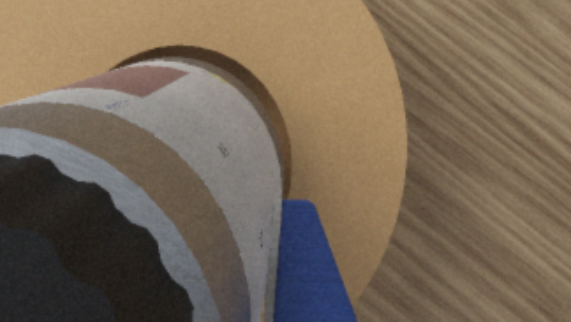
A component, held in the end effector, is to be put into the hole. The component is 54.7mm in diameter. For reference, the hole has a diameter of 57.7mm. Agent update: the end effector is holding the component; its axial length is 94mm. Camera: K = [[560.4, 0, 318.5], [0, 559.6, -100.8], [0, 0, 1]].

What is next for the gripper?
It's lined up and straight, so push it straight in.
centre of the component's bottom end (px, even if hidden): (169, 175)
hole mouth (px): (174, 165)
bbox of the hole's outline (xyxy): [57, 45, 291, 295]
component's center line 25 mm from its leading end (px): (134, 214)
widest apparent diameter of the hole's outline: 252 px
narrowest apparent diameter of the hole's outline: 231 px
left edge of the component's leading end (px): (62, 175)
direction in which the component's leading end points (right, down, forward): [0.00, 0.18, 0.98]
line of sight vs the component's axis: 21°
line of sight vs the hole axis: 20°
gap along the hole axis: 5.2 mm
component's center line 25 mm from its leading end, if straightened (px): (134, 214)
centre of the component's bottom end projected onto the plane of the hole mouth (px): (174, 169)
